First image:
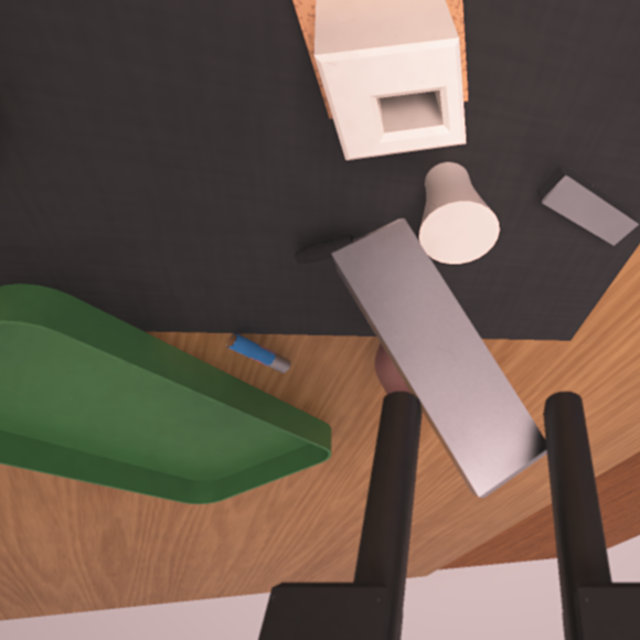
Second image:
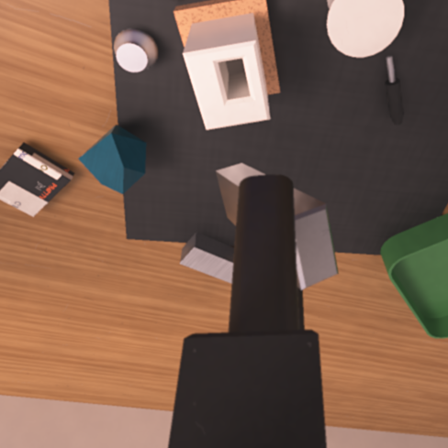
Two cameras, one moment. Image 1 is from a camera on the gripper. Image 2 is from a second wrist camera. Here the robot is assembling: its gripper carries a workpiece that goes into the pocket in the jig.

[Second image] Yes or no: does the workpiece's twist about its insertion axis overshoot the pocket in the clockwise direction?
Yes

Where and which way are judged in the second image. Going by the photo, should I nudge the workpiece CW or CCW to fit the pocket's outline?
Nudge it 3° CCW.

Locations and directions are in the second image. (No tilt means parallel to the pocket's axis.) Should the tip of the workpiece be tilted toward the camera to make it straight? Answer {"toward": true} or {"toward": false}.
{"toward": true}

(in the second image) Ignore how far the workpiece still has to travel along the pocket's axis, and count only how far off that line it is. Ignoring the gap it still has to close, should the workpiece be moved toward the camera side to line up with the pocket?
Yes

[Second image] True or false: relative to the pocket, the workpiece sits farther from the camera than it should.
True

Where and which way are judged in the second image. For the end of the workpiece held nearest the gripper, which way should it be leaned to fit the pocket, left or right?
left

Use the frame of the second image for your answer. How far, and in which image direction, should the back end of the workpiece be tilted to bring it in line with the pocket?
17° to the left
